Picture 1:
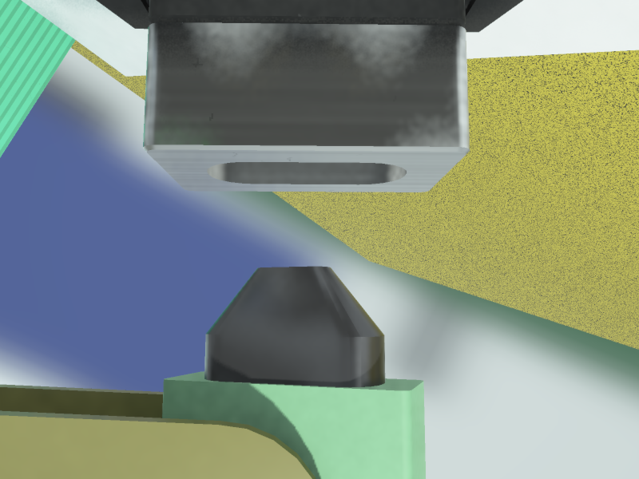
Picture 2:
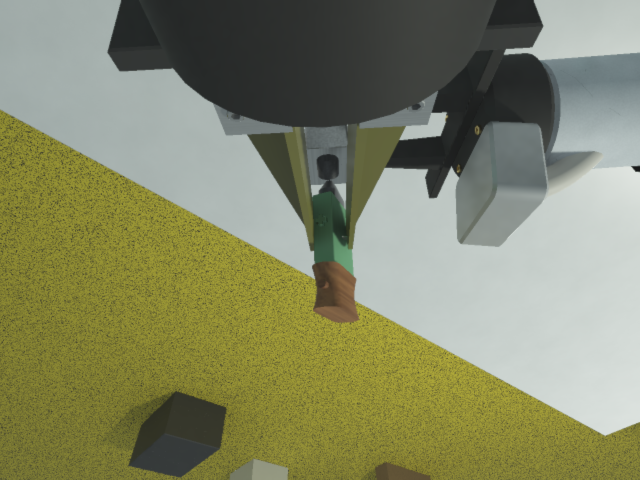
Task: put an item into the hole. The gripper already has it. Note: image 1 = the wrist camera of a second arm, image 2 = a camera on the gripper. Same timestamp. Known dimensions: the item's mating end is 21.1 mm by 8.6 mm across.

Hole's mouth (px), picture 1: [307, 174]
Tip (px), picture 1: [293, 267]
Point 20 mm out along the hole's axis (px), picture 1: [306, 340]
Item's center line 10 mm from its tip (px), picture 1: [292, 355]
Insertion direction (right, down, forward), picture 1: [0.00, -0.99, 0.14]
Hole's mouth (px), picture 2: [327, 167]
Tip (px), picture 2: [331, 184]
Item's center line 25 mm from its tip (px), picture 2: [333, 228]
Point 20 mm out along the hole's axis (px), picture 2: [329, 200]
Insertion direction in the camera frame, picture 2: [-0.03, -0.92, 0.40]
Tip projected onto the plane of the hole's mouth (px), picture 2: [330, 165]
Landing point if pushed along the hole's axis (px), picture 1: [294, 171]
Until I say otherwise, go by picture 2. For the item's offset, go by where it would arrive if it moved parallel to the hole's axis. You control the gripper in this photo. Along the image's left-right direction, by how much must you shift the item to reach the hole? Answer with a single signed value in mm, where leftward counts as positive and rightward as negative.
+1.2 mm
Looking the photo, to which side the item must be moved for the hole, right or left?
Left
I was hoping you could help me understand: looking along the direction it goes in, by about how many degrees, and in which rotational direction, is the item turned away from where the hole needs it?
20° counterclockwise
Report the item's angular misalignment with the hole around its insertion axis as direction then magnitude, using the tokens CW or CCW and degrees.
CCW 20
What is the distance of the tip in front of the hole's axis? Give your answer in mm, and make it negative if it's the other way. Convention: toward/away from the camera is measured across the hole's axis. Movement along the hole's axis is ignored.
1.5
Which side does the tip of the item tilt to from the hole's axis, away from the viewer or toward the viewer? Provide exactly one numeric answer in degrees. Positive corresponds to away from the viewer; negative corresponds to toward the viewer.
0
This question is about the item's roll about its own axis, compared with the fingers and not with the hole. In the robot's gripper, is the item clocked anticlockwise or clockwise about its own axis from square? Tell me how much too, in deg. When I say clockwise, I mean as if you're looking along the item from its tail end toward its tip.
20 deg anticlockwise
